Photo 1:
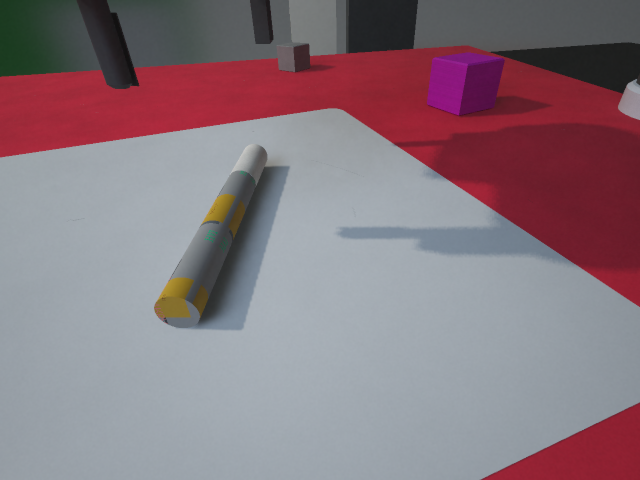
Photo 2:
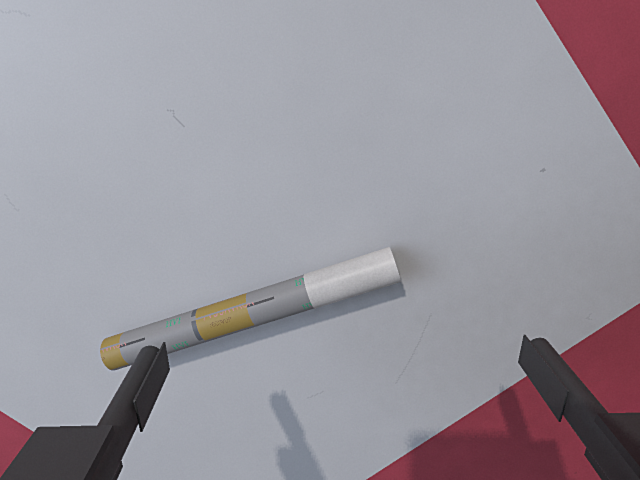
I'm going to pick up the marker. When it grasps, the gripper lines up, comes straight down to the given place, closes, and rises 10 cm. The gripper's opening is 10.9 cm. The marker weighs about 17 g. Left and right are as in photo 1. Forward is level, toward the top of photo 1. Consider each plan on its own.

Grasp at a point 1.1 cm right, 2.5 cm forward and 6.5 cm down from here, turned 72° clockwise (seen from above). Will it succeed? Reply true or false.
true

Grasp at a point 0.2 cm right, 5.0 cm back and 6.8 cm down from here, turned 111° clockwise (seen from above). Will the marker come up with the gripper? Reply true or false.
true

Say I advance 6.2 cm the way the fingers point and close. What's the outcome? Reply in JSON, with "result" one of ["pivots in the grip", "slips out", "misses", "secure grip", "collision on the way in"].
{"result": "slips out"}

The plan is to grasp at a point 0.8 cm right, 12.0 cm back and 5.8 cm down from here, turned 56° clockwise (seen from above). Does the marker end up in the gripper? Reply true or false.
false

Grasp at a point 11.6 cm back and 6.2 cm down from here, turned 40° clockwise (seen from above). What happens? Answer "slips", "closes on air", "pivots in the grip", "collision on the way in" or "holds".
slips

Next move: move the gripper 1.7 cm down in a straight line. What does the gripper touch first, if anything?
Nothing

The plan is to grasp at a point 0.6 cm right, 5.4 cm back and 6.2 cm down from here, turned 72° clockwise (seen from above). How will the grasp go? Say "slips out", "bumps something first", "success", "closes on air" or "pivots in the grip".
success

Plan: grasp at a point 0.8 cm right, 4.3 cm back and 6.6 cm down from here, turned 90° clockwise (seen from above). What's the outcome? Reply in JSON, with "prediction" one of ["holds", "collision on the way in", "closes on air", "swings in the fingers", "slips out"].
{"prediction": "holds"}

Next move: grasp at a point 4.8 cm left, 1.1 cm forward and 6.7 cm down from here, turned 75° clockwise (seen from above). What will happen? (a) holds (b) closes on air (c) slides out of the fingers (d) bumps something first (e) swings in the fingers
d

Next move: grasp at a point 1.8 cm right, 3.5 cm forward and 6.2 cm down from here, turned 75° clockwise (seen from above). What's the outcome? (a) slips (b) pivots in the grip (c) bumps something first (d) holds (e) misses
e
